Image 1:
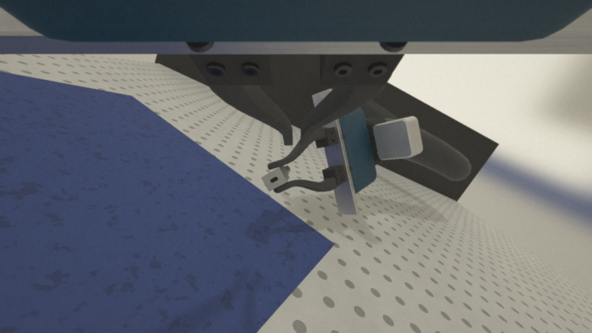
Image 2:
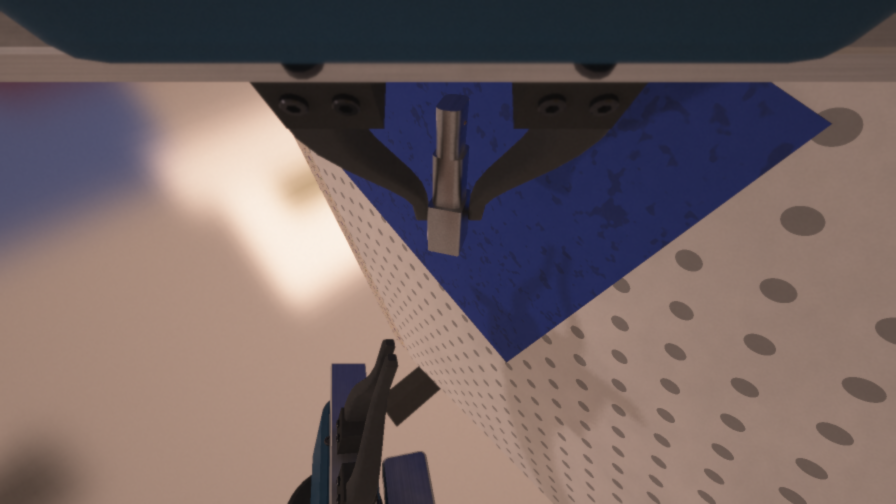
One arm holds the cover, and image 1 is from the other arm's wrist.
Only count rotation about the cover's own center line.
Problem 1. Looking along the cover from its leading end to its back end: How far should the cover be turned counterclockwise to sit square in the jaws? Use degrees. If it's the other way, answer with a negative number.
-15
